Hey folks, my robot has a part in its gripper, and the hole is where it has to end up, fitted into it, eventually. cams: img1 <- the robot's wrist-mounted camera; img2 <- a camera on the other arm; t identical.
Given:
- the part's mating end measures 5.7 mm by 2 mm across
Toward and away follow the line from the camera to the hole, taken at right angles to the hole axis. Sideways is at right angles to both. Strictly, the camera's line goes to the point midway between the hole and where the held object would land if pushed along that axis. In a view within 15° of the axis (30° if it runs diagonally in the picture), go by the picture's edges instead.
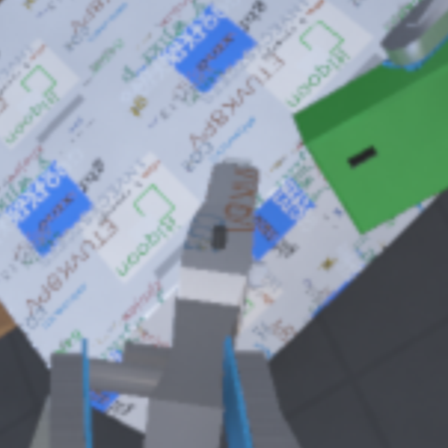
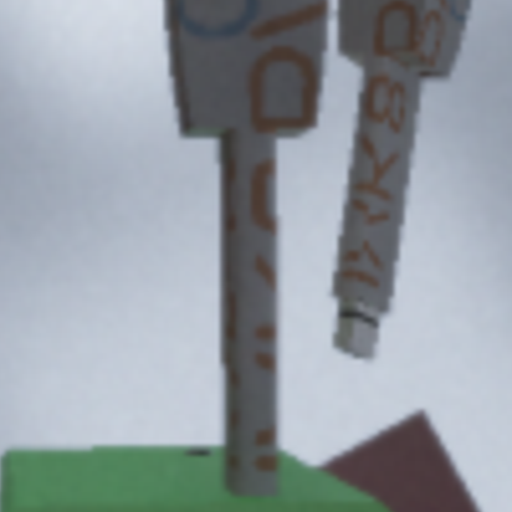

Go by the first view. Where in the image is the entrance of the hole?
(362, 157)
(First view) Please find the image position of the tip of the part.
(238, 162)
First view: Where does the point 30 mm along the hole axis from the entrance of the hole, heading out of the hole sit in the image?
(397, 230)
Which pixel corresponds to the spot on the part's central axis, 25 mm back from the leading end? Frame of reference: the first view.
(227, 215)
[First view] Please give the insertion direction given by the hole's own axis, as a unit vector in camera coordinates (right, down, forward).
[-0.02, -0.62, 0.79]
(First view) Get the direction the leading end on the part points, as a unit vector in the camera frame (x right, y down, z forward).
[0.20, -0.55, 0.81]
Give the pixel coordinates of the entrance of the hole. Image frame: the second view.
(198, 451)
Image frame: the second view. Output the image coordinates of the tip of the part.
(353, 354)
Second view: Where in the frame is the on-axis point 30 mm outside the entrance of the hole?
(194, 112)
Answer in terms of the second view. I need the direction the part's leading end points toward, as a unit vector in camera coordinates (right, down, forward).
[-0.16, 0.99, 0.01]
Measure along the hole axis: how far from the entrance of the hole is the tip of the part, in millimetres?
7.9 mm
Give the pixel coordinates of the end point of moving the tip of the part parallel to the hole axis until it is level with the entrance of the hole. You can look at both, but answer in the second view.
(353, 434)
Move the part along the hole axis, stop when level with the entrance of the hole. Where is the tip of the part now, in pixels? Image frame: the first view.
(232, 144)
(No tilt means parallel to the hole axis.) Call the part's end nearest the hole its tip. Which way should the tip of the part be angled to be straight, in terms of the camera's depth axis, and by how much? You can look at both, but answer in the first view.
Toward the camera, 8.8°
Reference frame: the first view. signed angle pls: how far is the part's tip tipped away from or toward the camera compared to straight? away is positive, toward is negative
+8.8°
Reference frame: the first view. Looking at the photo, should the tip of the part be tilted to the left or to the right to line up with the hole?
To the left.
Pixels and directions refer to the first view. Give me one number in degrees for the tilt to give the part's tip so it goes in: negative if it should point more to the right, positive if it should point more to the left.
+9.5°
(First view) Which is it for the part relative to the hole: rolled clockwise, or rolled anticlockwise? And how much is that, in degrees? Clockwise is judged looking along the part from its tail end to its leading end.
36.4° clockwise
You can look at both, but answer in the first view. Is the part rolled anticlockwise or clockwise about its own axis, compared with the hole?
clockwise
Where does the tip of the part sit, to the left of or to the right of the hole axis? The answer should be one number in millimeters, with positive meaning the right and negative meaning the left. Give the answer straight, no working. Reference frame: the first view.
-24.0
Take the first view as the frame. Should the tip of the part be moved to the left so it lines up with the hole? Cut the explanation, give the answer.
no
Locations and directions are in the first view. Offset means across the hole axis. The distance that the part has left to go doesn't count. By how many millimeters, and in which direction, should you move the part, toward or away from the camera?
13.5 mm away from the camera
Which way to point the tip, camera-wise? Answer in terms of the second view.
Away from the camera.
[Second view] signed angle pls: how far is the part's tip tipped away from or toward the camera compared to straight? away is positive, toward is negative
-9.2°
